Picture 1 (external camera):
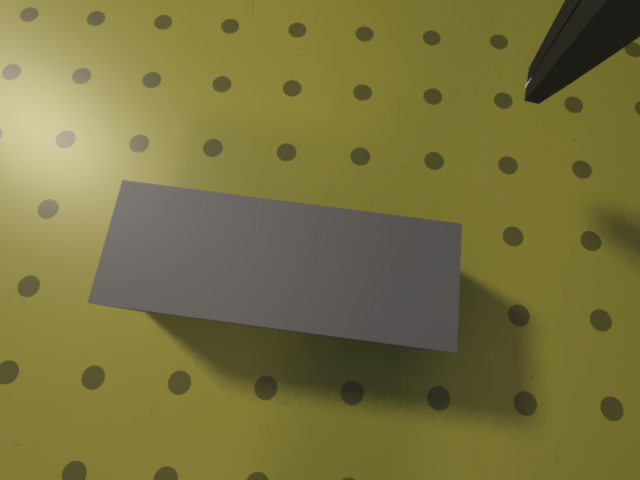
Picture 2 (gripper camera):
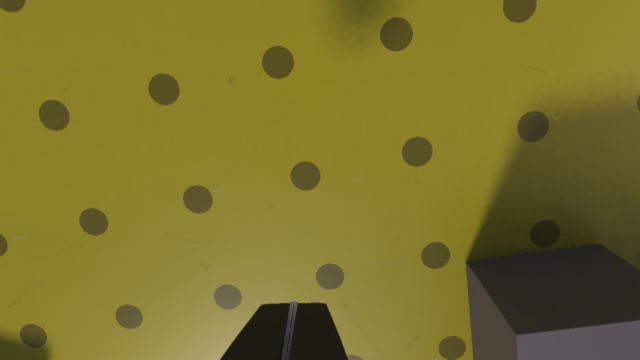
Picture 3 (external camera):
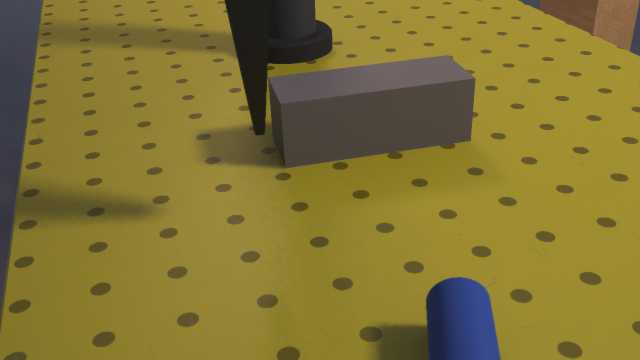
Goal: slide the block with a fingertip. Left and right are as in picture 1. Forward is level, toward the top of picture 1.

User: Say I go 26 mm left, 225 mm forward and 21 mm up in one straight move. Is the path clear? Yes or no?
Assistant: Yes
